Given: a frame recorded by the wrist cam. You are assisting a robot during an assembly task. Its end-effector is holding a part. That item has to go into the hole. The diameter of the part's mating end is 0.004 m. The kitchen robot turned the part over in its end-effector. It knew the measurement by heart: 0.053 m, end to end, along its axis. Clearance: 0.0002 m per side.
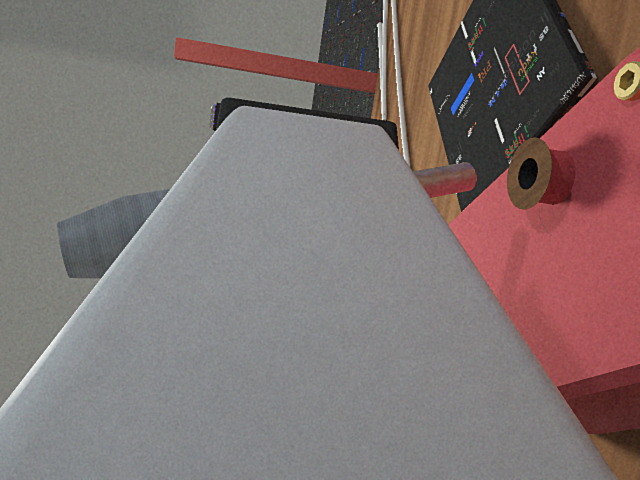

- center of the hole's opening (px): (528, 173)
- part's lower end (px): (470, 175)
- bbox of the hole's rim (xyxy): [518, 157, 538, 189]
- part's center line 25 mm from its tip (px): (304, 206)
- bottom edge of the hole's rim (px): (524, 189)
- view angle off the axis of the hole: 56 deg
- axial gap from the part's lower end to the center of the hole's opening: 7.2 mm
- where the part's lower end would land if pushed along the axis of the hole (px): (515, 182)

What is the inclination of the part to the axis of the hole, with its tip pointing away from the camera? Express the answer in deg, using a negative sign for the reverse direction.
9

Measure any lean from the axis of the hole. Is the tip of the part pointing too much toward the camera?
No

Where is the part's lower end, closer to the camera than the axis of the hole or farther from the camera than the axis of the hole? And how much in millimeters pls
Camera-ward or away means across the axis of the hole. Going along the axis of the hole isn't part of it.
2.5 mm farther

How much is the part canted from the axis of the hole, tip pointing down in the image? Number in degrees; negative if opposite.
-15

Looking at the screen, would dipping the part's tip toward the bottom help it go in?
Yes
